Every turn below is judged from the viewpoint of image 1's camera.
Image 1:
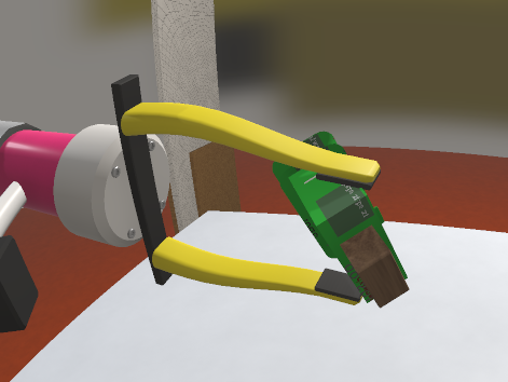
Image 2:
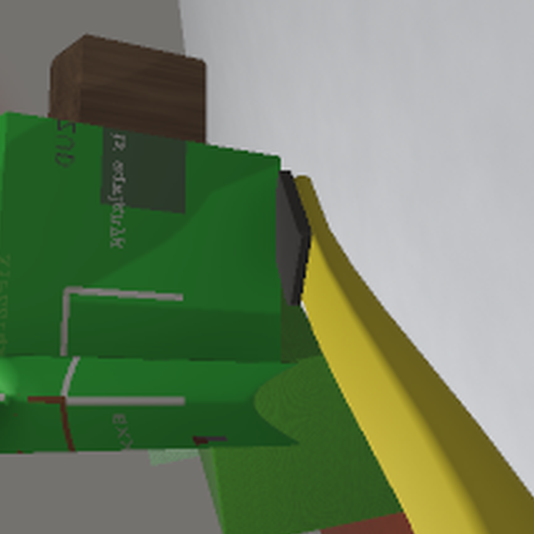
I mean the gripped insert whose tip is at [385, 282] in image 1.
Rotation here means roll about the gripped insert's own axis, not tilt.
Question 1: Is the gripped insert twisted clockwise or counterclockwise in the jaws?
counterclockwise

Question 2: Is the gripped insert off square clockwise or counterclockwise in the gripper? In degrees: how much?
counterclockwise, 27 degrees
